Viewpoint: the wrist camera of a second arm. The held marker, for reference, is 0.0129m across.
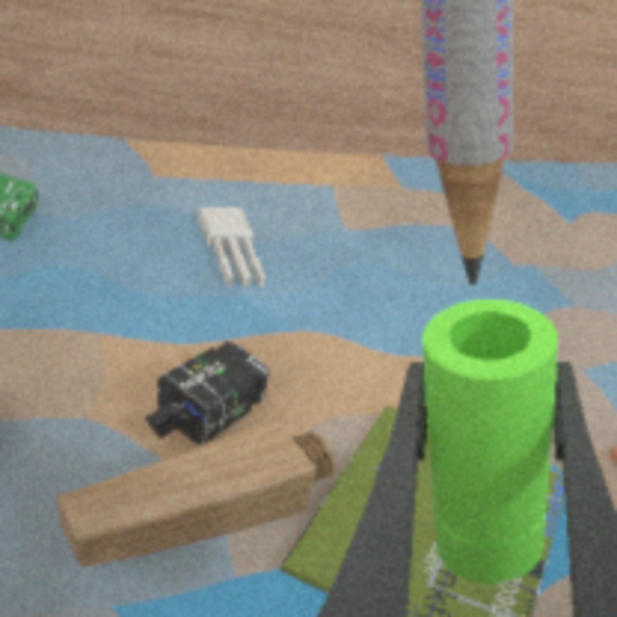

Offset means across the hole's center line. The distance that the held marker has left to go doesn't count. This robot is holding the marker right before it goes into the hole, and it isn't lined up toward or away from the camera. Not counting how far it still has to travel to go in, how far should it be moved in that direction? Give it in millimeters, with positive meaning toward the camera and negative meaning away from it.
+4.2 mm

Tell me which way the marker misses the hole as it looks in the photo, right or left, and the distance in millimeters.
Left, 2.7 millimeters
